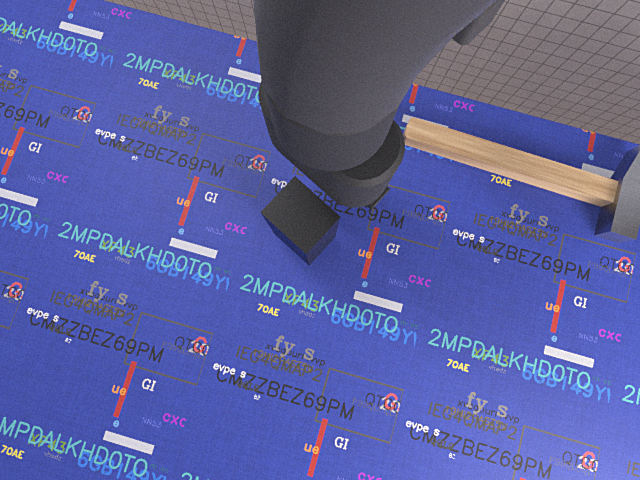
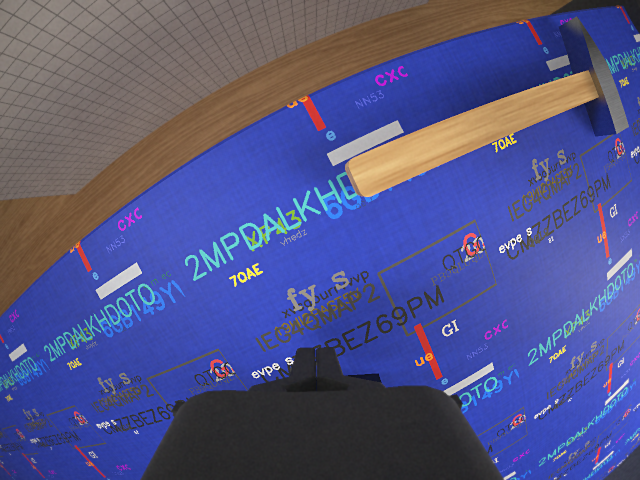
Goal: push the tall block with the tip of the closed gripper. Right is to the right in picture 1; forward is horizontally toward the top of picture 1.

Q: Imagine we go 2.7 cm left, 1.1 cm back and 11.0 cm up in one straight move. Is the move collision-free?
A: Yes.
